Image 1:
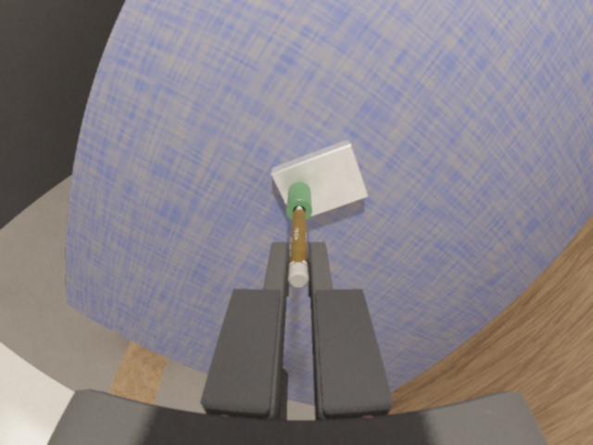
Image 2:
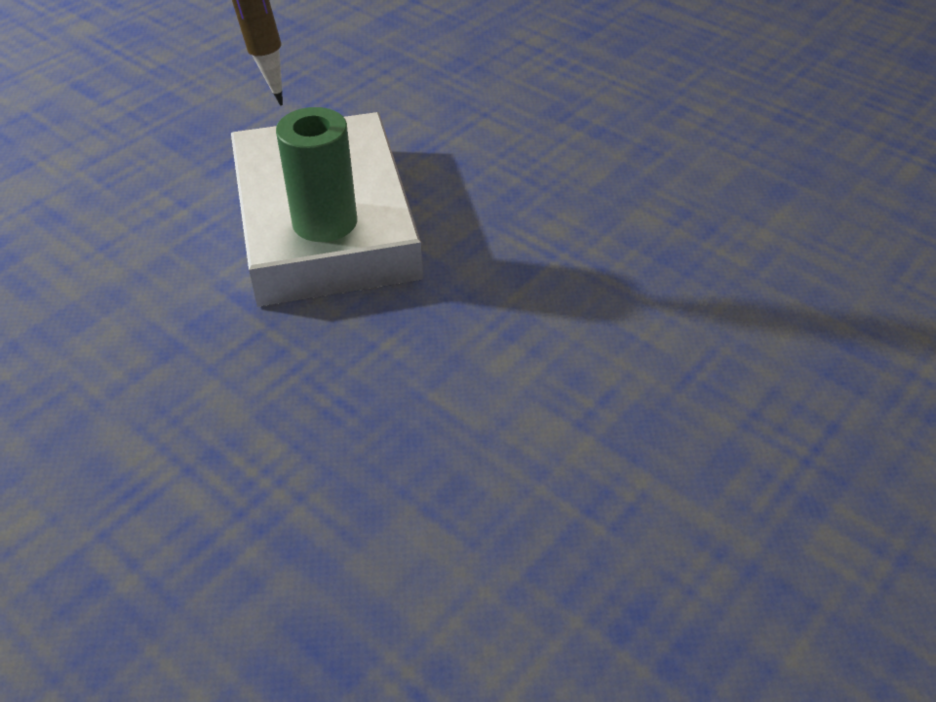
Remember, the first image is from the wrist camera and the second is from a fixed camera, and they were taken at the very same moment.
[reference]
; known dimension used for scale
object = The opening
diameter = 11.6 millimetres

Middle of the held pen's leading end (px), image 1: x=299, y=205
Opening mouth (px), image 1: x=299, y=211
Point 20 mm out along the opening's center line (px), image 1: x=299, y=223
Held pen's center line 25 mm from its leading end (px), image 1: x=299, y=218
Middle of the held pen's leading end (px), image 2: x=281, y=104
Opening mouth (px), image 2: x=311, y=126
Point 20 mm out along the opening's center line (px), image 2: x=303, y=68
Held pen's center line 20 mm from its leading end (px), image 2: x=263, y=45
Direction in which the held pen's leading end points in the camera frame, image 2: [0.12, 0.69, 0.71]
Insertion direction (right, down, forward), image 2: [0.00, 0.68, 0.73]
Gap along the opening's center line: 6.8 mm
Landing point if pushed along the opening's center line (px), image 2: x=284, y=123
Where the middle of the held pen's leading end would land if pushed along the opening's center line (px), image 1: x=299, y=202

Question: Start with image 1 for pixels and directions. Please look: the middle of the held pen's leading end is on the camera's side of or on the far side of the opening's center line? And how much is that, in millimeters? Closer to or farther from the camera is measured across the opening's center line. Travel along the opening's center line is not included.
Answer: 8.8 mm to the camera's side

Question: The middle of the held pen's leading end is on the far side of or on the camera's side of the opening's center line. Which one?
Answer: Camera's side

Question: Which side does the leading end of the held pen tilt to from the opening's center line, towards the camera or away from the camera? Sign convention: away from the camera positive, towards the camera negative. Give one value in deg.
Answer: 7

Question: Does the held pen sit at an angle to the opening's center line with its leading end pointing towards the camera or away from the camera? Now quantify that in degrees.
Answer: 7 deg away

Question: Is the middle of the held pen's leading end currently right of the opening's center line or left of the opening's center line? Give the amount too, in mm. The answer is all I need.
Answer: 0.1 mm right
